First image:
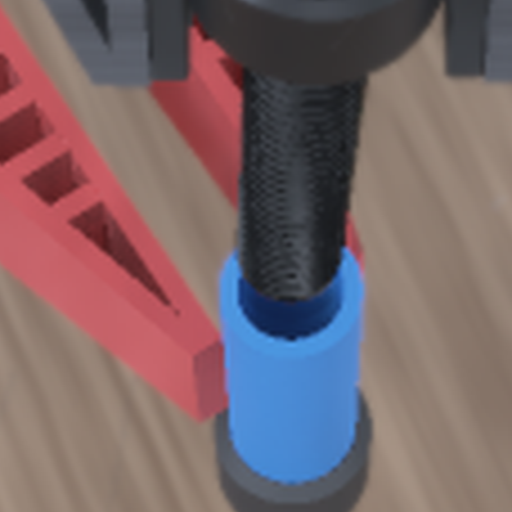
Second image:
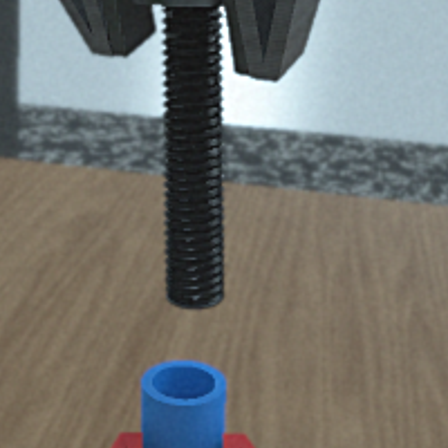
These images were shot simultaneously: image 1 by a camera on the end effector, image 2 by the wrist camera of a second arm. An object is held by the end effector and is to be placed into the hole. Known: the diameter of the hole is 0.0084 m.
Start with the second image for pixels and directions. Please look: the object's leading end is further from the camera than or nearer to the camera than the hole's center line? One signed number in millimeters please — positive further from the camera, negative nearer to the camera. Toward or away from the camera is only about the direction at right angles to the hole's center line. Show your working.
The second image: tip at (195, 298), hole at (183, 381)
The first image: tip at (289, 254), hole at (290, 290)
Let g be the gap along the axis, d the offset away from the second image's camera, and s the offset to the right in the second image
s ≈ 1.2 mm
In the second image it looks 10.5 mm out along the axis: 0.86 g + 0.51 d = 10.5
In the first image it looks 2.6 mm out along the axis: 0.41 g - 0.79 d - 0.46 s = 2.6
Solving: g = 11.1 mm, d = 1.8 mm
=> 1.8

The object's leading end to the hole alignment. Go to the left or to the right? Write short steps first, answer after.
Tip at (195, 298), hole at (183, 381)
Gap along the axis ≈ 11.2 mm
Pushed straight in, it lands at (192, 374)
Its miss has a component of 8.8 px to the right
Scale that way ≈ 7.56 px/mm
Offset = 8.8 / 7.56 = 1.2 mm
=> left

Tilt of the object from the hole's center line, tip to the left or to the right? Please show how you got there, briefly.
Tip at (195, 298)
30 mm back along its center line: (192, 71)
If it were straight, that would be at (201, 72)
The difference has a component of 8.8 px to the left
At about 8.17 px/mm, that's 8.8 / 8.17 = 1.1 mm
Its rear end leans asin(1.1 / 30) = 2° that way, so its tip points to the right
=> right
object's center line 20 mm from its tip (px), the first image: (301, 122)
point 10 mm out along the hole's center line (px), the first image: (290, 233)
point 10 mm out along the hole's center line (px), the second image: (185, 312)
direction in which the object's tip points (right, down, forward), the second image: [0.01, 0.97, 0.23]
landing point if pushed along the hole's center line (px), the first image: (290, 316)

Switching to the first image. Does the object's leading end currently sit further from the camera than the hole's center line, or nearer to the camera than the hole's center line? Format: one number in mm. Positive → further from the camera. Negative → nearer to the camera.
-2.2

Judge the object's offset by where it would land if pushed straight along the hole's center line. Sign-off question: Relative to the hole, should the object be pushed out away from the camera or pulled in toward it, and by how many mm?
Out away from the camera, 2.2 mm
